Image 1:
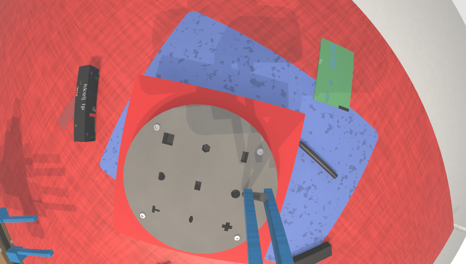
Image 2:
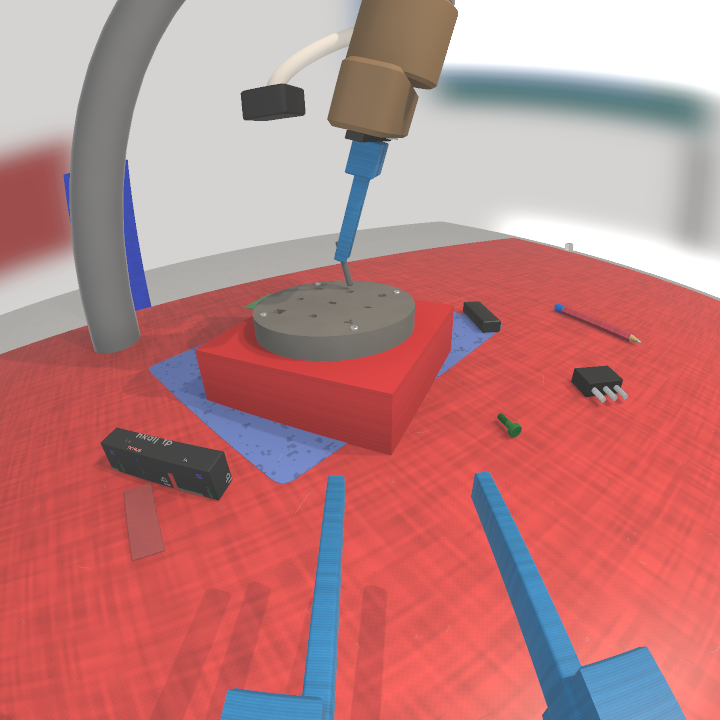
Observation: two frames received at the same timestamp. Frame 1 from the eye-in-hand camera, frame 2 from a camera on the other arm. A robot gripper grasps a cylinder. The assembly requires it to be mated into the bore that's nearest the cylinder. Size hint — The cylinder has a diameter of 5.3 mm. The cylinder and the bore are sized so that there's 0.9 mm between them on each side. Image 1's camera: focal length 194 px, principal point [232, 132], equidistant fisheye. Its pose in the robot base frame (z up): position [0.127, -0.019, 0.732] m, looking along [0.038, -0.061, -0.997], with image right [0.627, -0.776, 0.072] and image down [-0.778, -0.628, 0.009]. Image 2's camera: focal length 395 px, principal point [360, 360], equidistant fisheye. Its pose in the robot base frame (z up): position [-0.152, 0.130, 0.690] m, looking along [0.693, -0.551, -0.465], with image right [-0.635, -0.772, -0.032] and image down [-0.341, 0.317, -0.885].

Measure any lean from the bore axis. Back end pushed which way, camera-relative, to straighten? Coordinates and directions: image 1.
Away from the camera.
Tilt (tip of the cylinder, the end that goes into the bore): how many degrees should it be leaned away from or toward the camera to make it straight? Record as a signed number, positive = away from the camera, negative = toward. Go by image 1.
-12°
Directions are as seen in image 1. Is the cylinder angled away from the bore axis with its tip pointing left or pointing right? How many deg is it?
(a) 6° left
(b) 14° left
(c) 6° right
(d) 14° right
b
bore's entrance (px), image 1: [235, 193]
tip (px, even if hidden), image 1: [244, 194]
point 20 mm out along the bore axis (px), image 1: [238, 203]
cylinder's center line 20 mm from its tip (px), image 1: [253, 195]
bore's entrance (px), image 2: [349, 291]
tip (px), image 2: [350, 285]
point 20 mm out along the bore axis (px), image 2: [348, 268]
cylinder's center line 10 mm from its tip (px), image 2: [347, 274]
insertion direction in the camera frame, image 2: [0.03, 0.88, 0.46]
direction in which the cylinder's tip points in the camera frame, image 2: [0.26, 0.93, 0.25]
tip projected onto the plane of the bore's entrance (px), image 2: [350, 289]
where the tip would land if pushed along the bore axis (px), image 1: [244, 193]
